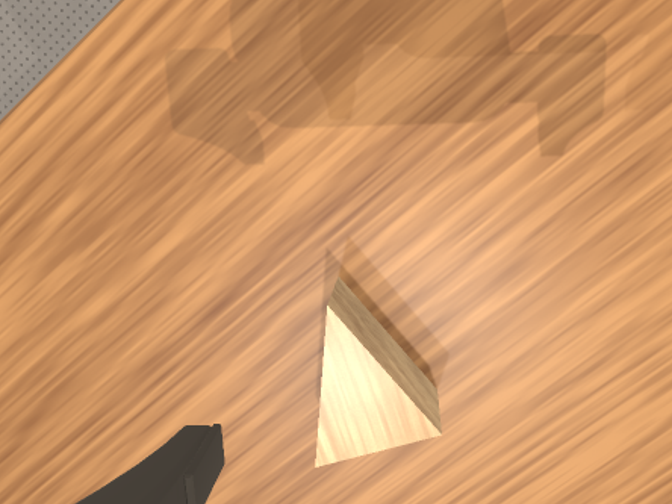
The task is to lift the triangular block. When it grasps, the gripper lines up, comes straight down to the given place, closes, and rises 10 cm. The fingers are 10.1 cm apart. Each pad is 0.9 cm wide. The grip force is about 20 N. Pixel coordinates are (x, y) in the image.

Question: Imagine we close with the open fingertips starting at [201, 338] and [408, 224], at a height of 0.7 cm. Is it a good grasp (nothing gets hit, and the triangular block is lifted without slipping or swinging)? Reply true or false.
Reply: false
